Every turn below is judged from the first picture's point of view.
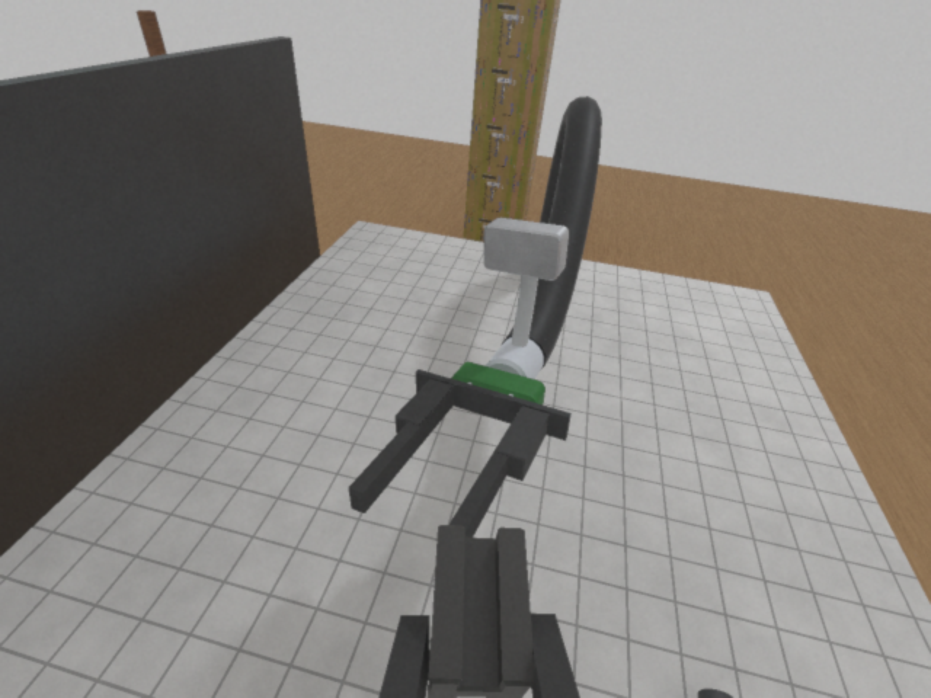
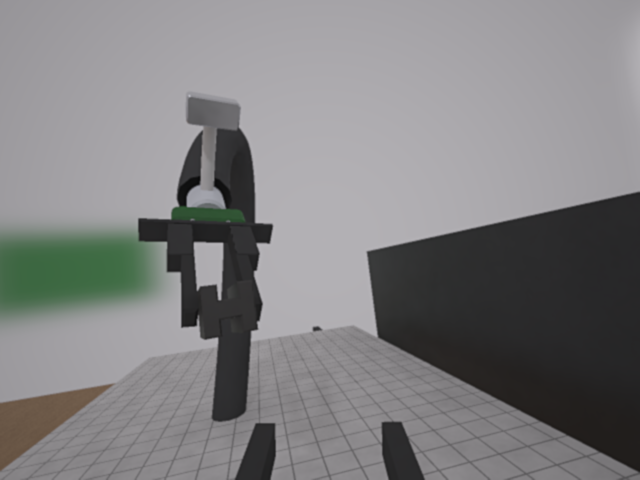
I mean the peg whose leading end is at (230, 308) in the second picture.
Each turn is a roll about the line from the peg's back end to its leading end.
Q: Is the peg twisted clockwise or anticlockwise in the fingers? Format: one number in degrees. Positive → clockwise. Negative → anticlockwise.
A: 5
